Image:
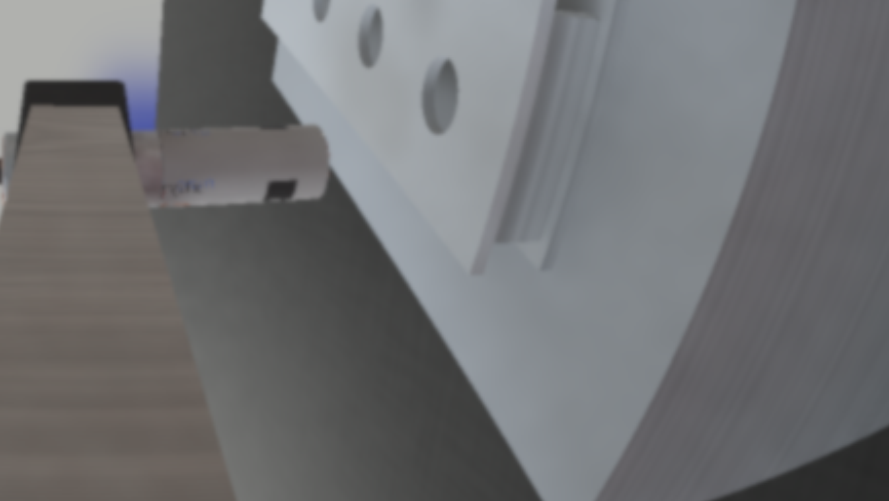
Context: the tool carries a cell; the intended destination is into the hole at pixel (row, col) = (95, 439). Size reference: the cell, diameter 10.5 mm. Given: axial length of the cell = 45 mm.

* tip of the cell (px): [318, 161]
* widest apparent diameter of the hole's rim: 80 px
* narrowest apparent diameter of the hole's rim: 36 px
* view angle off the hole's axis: 62°
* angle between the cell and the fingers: 87°
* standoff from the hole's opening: 16.6 mm
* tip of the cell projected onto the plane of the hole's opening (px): [421, 163]

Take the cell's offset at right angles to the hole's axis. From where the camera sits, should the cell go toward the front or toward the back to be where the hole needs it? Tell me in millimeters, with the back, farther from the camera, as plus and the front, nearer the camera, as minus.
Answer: -4.6 mm

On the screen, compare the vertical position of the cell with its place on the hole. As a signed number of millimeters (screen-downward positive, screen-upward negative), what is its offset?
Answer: +9.9 mm

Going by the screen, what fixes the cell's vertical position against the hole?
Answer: Bring it higher

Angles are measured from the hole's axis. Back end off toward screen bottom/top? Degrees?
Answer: Toward screen bottom, 5°

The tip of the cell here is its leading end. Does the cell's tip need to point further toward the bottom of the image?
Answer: Yes
